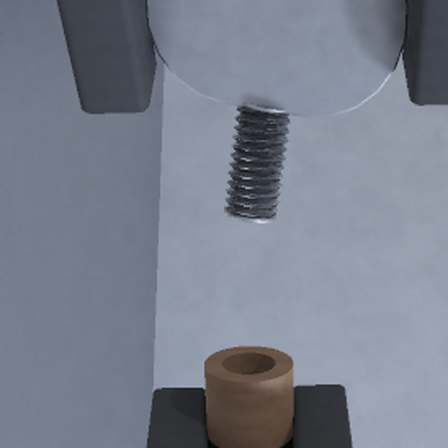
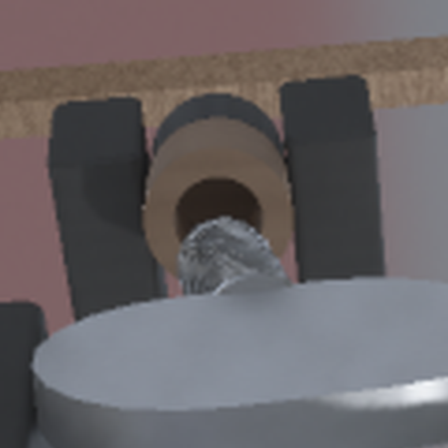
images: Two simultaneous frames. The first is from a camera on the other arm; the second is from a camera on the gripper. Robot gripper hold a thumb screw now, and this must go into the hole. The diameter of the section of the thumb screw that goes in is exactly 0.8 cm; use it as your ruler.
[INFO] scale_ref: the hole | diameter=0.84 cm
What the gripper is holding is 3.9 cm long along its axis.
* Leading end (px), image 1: x=249, y=216
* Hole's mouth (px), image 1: x=249, y=363
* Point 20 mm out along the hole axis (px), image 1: x=246, y=237
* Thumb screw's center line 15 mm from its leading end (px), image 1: x=264, y=110
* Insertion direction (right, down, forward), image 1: [-0.01, 0.89, 0.46]
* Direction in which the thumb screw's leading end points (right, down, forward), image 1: [-0.16, 0.88, 0.45]
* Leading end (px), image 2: x=222, y=263
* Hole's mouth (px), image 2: x=218, y=220
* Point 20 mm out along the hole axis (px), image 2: x=219, y=284
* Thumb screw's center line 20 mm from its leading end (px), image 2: x=265, y=338
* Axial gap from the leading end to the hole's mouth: 22.5 mm
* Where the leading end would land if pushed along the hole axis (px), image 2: x=221, y=192
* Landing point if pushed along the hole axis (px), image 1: x=252, y=356

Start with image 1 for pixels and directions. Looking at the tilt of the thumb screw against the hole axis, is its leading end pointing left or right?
Left

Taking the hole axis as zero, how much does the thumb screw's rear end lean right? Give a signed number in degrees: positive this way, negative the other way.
9

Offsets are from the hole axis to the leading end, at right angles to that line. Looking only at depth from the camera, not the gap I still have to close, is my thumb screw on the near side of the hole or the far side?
It's on the far side.

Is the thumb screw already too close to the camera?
No
